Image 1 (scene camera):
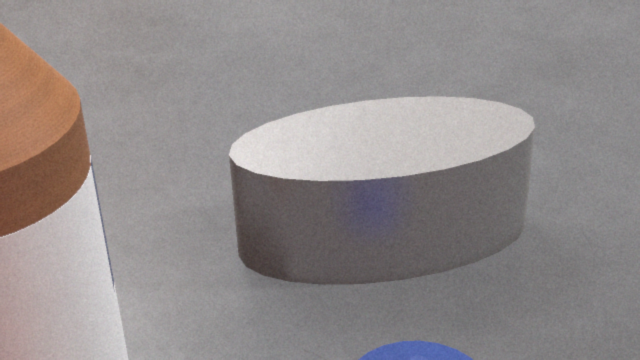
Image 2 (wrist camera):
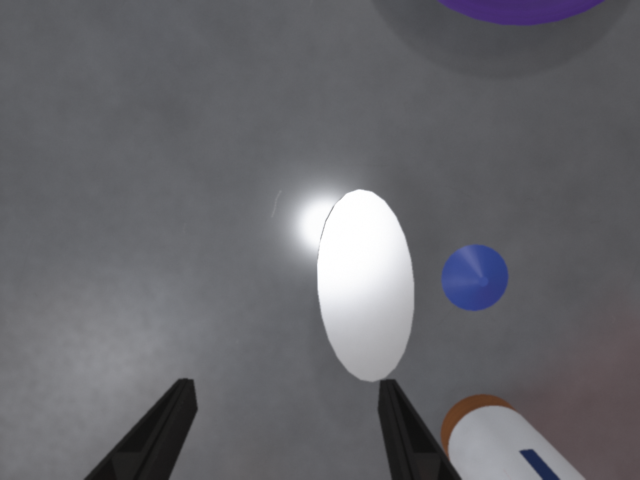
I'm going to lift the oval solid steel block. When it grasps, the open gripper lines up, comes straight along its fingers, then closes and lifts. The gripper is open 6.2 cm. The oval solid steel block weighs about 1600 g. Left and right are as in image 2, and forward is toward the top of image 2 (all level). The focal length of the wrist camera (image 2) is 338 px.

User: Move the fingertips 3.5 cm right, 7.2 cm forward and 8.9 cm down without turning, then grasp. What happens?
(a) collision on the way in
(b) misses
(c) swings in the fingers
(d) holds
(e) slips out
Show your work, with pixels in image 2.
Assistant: Open fingertips: (307, 195) and (413, 196)
Their height above the table: 3.1 cm
Way in: clear.
The fingers overlap it by 1.5 cm from their tips.
They meet a corner or a slope.
That's too steep for friction to hold.
Answer: e

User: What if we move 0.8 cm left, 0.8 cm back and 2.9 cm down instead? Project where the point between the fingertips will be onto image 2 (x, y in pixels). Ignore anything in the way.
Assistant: (275, 376)

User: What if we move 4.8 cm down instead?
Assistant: (296, 340)

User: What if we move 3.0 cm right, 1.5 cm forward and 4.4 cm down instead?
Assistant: (359, 313)
